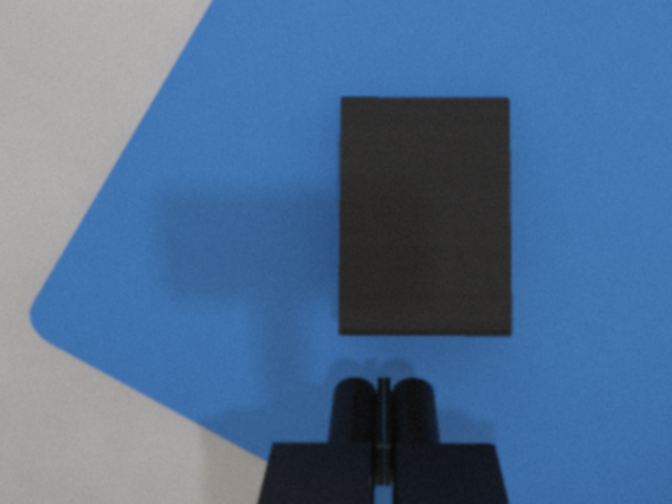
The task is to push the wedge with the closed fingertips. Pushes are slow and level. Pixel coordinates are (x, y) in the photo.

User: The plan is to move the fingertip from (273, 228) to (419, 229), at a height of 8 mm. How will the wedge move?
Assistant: It slides along with almost no turn.
